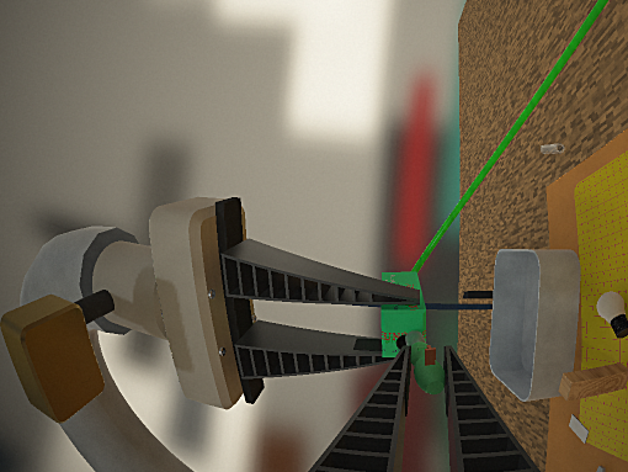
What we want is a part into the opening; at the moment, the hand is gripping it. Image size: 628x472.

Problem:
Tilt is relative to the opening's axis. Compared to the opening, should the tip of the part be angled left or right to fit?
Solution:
Right.
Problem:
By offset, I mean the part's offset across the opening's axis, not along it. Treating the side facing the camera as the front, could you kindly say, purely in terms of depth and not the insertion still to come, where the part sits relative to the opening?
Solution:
In front of it
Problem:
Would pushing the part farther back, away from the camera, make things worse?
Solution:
No
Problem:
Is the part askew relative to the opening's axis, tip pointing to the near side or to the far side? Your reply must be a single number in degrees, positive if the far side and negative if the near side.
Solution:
-1
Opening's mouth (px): [406, 342]
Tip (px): [413, 338]
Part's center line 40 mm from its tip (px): [434, 385]
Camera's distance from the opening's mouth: 18.9 cm
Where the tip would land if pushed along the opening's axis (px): [413, 336]
